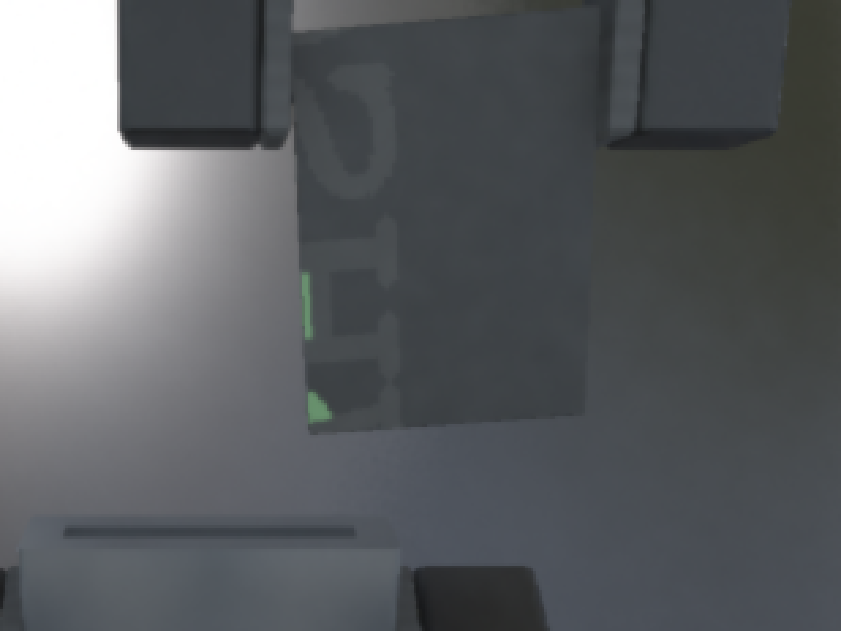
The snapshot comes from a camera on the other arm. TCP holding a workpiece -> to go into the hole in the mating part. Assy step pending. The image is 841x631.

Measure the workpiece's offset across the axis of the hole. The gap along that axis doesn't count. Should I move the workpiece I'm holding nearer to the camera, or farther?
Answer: I should move it nearer.

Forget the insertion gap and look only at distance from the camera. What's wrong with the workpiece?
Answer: Too far from the camera.

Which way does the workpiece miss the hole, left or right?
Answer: right

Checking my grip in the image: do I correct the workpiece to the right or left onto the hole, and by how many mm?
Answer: Left, 20.0 mm

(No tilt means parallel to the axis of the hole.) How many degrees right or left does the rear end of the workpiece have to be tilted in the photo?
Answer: 4° right.

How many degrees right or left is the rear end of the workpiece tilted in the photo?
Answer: 4° left.
